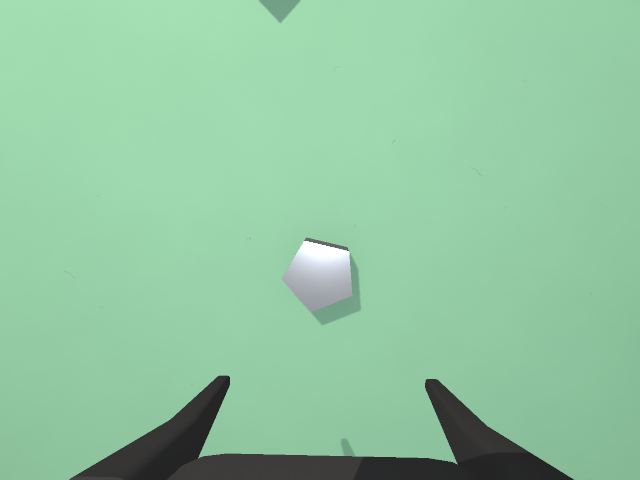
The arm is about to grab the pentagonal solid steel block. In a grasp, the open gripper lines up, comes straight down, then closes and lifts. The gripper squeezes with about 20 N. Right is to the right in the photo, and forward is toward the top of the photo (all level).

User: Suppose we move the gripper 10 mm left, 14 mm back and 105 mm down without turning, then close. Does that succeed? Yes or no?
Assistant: No

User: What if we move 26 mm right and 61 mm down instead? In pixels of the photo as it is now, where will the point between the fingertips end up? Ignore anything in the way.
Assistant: (375, 315)

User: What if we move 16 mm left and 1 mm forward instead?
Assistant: (280, 379)

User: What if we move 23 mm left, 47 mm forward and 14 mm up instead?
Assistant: (241, 253)

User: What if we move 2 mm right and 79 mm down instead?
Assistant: (329, 303)

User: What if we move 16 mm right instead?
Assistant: (373, 382)

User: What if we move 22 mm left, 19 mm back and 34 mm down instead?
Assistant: (279, 377)

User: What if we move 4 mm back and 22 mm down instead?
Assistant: (326, 359)

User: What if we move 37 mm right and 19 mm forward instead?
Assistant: (438, 330)
